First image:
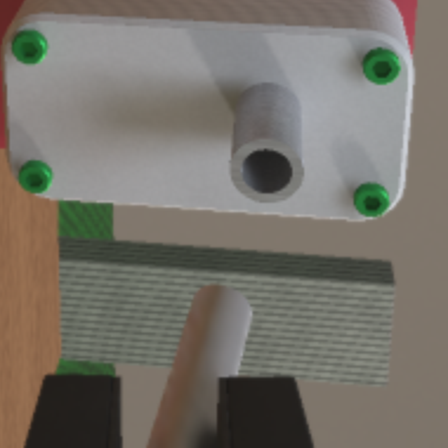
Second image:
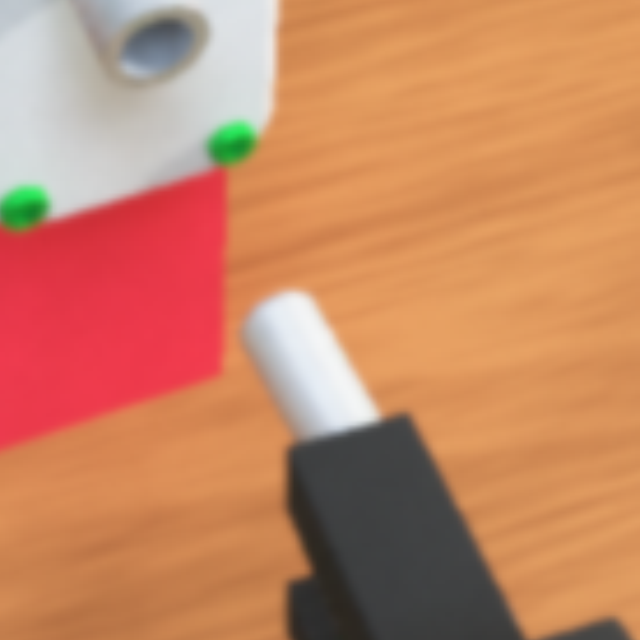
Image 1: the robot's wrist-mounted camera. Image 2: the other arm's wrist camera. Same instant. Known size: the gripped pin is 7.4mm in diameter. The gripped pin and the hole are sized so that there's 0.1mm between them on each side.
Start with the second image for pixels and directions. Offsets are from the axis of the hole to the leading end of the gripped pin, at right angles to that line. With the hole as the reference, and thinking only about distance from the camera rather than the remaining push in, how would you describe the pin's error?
Further from the camera than the target
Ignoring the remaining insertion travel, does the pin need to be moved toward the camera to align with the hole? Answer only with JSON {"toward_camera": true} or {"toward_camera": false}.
{"toward_camera": true}
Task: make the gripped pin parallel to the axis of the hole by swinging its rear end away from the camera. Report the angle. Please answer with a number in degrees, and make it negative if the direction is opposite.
-10
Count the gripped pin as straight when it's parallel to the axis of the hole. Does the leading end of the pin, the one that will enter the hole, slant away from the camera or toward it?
toward
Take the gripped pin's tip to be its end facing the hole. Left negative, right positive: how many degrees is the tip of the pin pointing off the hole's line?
-3°
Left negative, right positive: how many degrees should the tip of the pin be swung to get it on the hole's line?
3°
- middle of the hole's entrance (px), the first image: (266, 171)
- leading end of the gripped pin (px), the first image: (223, 302)
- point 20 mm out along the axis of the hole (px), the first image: (263, 259)
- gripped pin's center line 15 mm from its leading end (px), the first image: (195, 405)
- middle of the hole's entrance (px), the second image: (156, 47)
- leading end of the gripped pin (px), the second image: (270, 311)
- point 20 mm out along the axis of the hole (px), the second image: (235, 203)
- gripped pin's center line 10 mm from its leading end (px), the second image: (324, 406)
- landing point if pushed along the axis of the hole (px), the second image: (155, 80)
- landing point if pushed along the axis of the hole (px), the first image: (235, 168)
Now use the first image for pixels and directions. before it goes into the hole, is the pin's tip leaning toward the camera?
yes
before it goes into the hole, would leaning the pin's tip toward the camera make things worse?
yes
